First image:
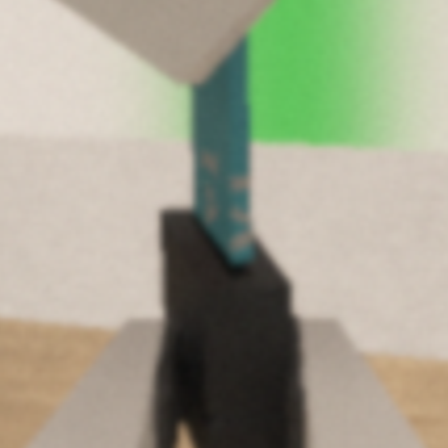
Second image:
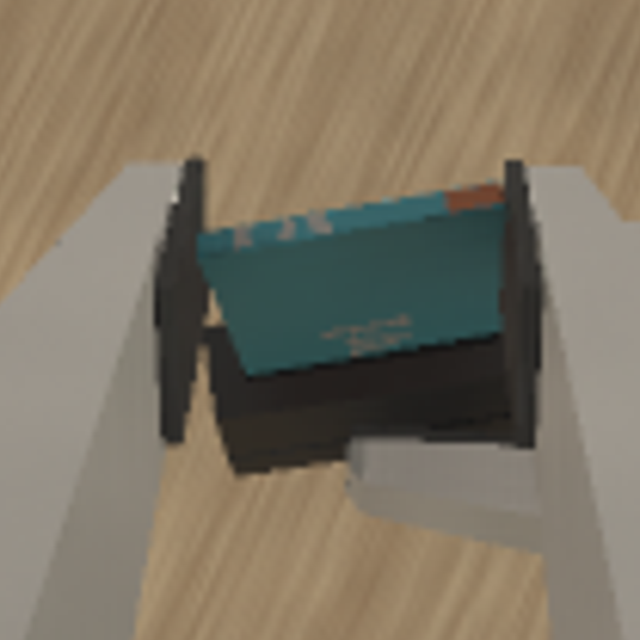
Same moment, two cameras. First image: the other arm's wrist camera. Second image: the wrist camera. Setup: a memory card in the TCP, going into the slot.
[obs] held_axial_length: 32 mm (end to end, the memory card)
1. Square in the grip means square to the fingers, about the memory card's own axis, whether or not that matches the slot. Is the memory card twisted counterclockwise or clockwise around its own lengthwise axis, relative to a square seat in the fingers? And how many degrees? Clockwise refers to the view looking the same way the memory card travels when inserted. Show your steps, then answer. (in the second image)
Across its leading end, its midline runs from (245, 365) to (500, 321)
Square in the fingers, that would run from (244, 344) to (502, 342)
So it's rolled about 10° counterclockwise
Final answer: Counterclockwise, 10°

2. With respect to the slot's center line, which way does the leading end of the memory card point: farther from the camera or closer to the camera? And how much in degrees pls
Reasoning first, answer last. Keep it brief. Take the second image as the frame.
If it were straight, the memory card would be seen about 18° from end-on
It's seen about 18° from end-on
Its rear end leans 18 - 18 = 0°
Final answer: 0°
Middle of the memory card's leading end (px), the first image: (220, 234)
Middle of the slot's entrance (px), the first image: (219, 242)
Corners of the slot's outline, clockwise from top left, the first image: (190, 214), (210, 212), (253, 276), (229, 278)
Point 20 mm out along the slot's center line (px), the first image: (216, 66)
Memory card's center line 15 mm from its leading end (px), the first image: (217, 102)
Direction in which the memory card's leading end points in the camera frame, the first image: [0.02, 0.96, 0.27]
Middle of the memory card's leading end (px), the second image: (373, 343)
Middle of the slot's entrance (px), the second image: (373, 348)
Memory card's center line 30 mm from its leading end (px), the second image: (351, 228)
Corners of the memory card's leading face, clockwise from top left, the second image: (244, 354), (498, 310), (502, 332), (247, 375)
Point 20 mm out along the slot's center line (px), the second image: (371, 276)
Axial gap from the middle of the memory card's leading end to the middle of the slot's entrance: 0.9 mm
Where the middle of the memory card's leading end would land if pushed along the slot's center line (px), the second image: (373, 346)
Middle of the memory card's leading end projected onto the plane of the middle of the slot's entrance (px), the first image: (220, 242)
